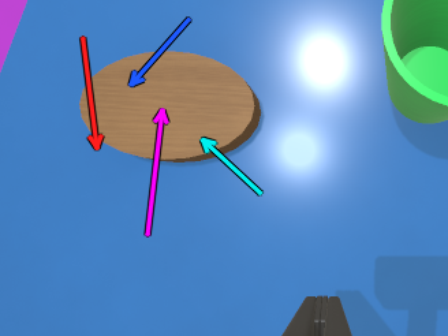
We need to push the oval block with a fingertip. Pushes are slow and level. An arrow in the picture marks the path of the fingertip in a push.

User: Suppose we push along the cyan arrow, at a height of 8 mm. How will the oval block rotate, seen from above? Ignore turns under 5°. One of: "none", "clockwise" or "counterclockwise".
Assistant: none
